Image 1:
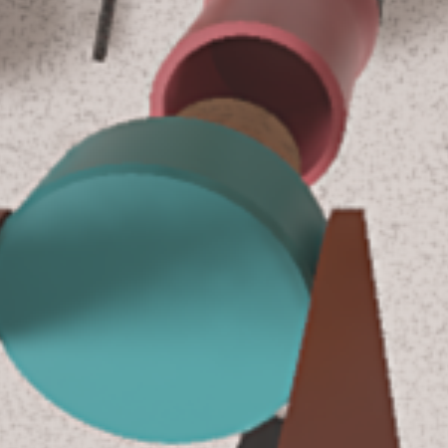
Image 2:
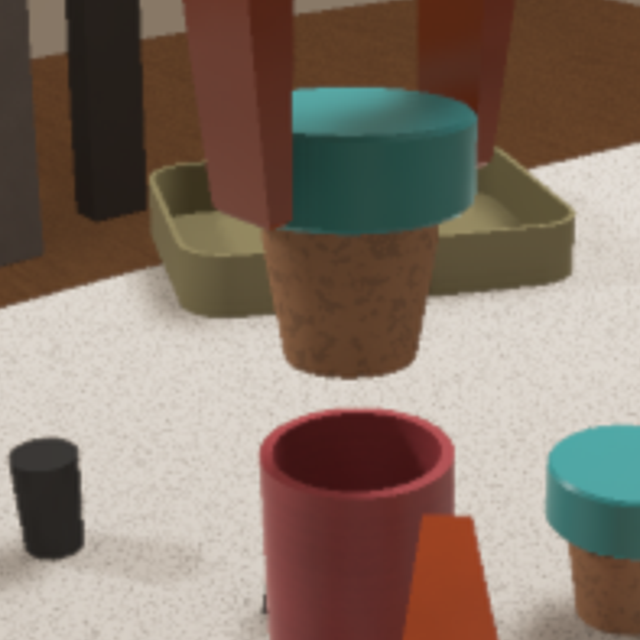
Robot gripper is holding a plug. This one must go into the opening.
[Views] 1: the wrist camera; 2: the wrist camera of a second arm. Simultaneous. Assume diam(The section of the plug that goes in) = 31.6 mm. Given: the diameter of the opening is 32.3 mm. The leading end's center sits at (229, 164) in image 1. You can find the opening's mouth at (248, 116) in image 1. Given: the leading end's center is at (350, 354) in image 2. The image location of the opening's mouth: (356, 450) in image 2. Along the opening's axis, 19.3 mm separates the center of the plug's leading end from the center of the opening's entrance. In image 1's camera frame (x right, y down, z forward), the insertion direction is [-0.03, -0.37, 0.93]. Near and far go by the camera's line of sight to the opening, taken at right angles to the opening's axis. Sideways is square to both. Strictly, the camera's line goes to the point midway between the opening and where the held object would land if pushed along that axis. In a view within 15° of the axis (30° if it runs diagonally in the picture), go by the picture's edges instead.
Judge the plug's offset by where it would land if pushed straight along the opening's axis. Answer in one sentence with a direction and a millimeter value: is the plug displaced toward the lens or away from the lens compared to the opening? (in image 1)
It is displaced 1.3 mm away from the lens.
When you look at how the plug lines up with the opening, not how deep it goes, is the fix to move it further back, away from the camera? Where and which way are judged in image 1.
No
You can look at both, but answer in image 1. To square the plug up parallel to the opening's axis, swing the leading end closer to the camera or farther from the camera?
farther
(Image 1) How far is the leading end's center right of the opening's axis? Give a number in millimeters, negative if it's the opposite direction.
0.6
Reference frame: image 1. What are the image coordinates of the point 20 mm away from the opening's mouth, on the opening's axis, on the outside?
(228, 158)
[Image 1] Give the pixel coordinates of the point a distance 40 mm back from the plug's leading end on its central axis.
(164, 293)
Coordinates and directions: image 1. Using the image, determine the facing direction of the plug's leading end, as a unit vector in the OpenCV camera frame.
[0.01, -0.40, 0.92]
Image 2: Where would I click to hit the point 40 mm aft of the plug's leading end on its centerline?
(350, 141)
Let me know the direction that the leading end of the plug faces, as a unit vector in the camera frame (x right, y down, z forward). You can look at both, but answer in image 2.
[-0.05, 0.93, 0.37]
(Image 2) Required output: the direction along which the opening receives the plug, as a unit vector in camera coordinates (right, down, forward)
[-0.05, 0.90, 0.42]
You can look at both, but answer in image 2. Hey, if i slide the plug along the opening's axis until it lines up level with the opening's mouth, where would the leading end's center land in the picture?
(351, 447)
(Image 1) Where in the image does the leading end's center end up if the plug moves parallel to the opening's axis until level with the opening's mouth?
(248, 123)
